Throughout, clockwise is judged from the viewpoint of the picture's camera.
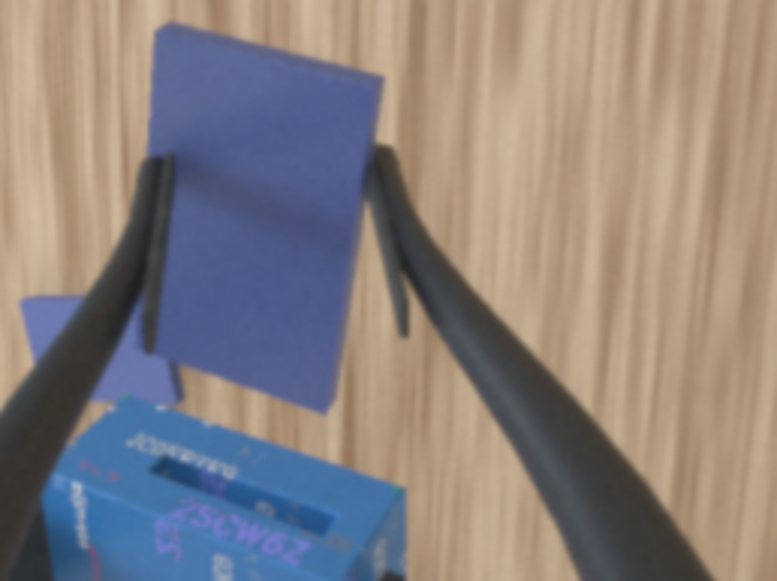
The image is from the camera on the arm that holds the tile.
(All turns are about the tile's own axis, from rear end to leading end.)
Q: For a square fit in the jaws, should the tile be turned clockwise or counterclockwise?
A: Counterclockwise
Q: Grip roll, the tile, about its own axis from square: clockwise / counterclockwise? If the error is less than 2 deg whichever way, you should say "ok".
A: Clockwise
